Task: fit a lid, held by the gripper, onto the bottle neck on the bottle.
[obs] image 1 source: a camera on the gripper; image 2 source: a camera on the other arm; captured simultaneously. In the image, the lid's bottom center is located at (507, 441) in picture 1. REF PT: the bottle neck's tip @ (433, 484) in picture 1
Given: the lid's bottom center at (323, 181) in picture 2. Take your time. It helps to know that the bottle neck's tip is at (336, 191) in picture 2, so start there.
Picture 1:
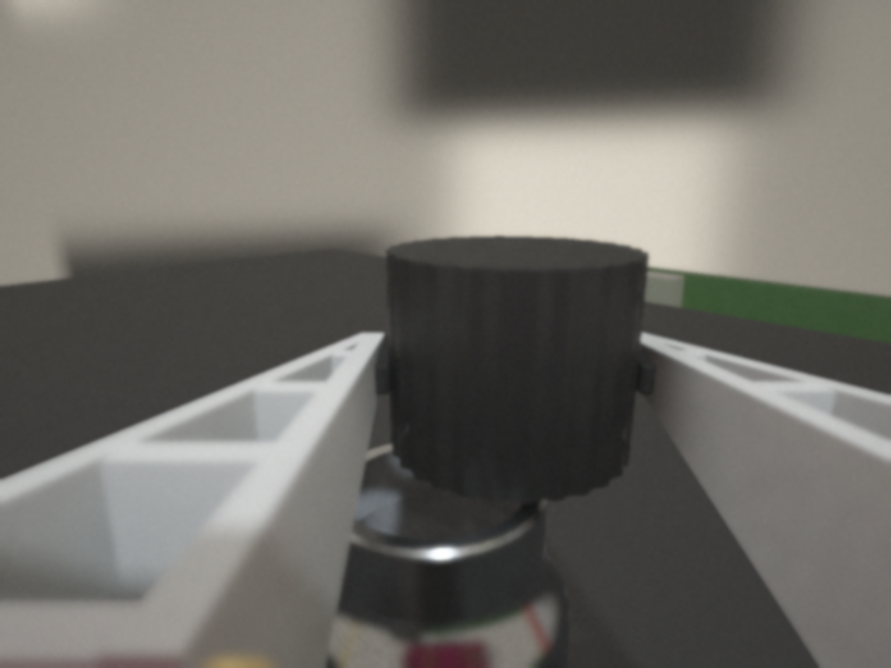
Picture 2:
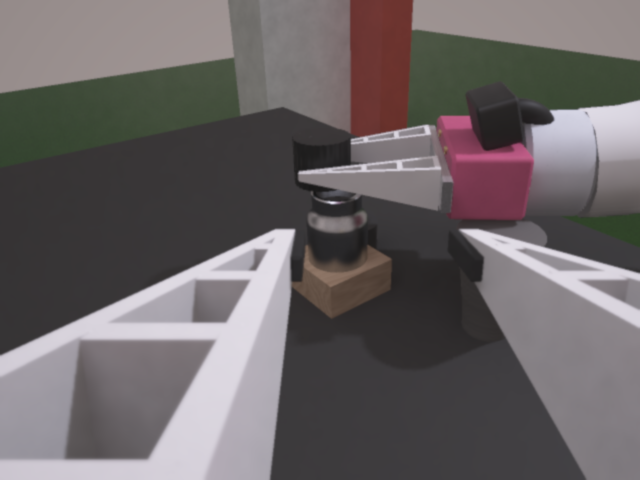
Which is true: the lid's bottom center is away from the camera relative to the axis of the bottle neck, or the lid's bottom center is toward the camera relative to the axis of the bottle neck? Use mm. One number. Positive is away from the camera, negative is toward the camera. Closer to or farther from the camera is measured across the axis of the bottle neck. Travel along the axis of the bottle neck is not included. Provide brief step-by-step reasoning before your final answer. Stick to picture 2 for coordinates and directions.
Picture 2: bottom at (323, 181), bottle neck at (336, 191)
Picture 1: bottom at (507, 441), bottle neck at (433, 484)
Let g be the gap along the axis, d the offset away from picture 2's camera, and s the offset to the right in picture 2
s ≈ -8.9 mm
In picture 2 it looks 7.3 mm out along the axis: 0.91 g + 0.41 d + 0.01 s = 7.3
In picture 1 it looks 12.4 mm across the axis (right is positive): 1.0 d + 0.07 s = 12.4
Solving: g = 2.3 mm, d = 13.0 mm
So: +13.0
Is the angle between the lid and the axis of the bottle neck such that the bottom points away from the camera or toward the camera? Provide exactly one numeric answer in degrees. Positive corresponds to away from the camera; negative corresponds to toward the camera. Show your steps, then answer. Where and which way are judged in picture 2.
If it were straight, the lid would be seen about 67° from end-on
It's seen about 68° from end-on
Its tail end leans 68 - 67 = 1° away from the camera, so its bottom points toward the camera
So: -1
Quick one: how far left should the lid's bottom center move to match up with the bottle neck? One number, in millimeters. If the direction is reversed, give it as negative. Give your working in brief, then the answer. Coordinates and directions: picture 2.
Bottom at (323, 181), bottle neck at (336, 191)
Gap along the axis ≈ 2.2 mm
Pushed straight on, it lands at (323, 183)
Its miss has a component of 13.2 px left
Scale that way ≈ 1.49 px/mm
Offset = 13.2 / 1.49 = 8.9 mm
So: -8.9
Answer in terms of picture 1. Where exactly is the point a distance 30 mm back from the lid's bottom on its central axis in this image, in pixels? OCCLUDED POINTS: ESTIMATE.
(514, 259)
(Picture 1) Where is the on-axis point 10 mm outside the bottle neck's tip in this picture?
(432, 423)
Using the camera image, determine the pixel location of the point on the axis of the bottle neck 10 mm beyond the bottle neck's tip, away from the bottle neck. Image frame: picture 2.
(336, 177)
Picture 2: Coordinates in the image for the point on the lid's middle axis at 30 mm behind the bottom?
(321, 138)
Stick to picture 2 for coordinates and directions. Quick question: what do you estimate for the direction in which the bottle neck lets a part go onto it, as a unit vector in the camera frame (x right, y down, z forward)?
[0.03, 0.87, 0.50]
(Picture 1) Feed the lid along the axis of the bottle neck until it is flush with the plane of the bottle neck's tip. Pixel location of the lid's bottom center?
(507, 453)
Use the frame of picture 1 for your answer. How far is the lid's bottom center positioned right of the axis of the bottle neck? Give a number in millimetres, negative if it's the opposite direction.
+11.6
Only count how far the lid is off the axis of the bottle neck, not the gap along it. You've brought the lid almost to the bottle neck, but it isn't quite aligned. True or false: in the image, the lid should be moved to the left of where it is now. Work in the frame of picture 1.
True
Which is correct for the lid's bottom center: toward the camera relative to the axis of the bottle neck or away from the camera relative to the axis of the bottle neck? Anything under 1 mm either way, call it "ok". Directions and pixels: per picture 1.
Away
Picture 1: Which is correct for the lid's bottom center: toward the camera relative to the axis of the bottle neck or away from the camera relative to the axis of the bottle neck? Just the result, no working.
Away
